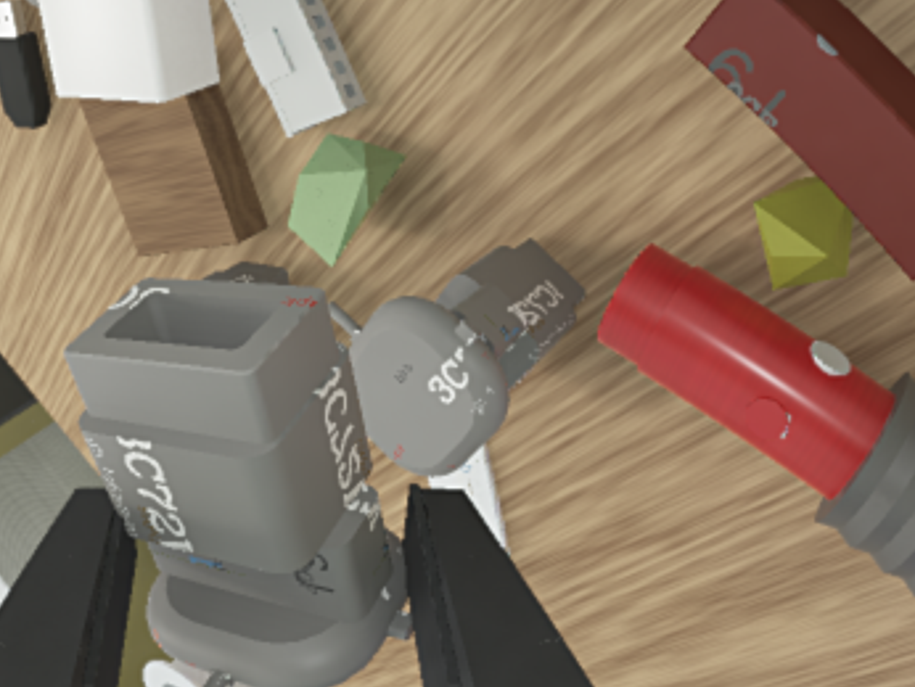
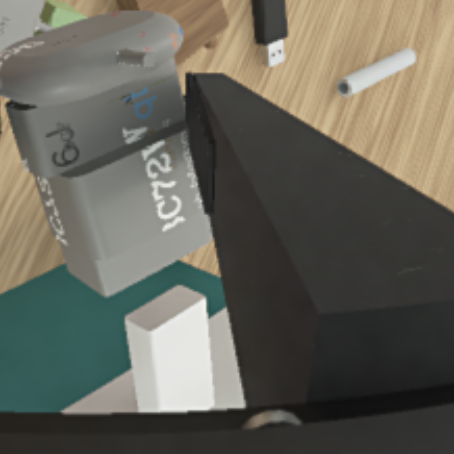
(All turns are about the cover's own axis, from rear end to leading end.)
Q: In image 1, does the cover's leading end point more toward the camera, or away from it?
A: Toward
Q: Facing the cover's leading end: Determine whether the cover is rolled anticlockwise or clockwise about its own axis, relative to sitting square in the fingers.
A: Clockwise
